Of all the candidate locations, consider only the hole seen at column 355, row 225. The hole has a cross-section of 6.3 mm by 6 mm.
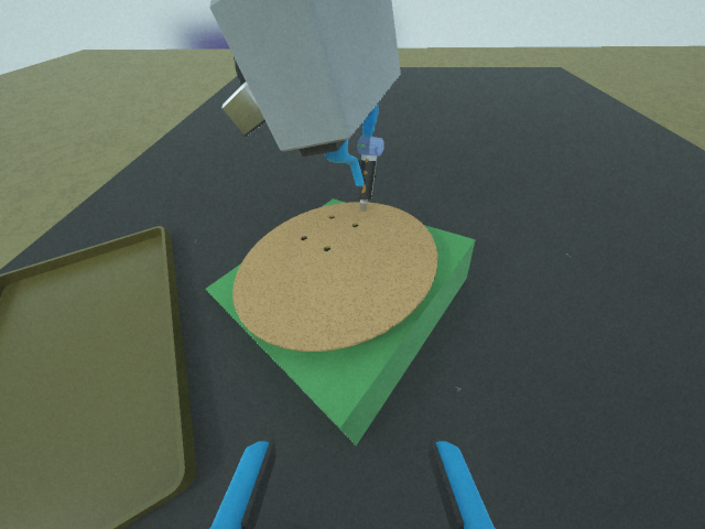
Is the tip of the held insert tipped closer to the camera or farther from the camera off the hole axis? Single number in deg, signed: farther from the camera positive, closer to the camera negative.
-16
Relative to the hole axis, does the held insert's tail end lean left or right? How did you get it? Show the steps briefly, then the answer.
Tip at (362,210)
50 mm back along its center line: (370,146)
If it were straight, that would be at (352,150)
The difference has a component of 19.5 px right
At about 1.36 px/mm, that's 19.5 / 1.36 = 14.3 mm
Its tail end leans asin(14.3 / 50) = 17° that way, so its tip points left
Answer: Right
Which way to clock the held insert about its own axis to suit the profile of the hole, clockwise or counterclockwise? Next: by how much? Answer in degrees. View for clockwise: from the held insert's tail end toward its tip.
Hard to tell from this view: probably between 37° clockwise and 23° counterclockwise. I'd look again from closer, or from another side.
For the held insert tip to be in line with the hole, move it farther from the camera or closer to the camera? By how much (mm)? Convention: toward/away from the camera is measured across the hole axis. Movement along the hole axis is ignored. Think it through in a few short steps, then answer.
Tip at (362,210), hole at (355,225)
Gap along the axis ≈ 1.3 mm
Pushed straight in, it lands at (363,212)
Its miss has a component of 11.4 px farther from the camera
Scale that way ≈ 0.66 px/mm
Offset = 11.4 / 0.66 = 17.3 mm
Answer: 17.3 mm closer
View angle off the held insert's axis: 76°
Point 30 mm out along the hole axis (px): (348,191)
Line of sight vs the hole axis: 56°
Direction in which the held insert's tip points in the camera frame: [-0.10, 0.88, 0.46]
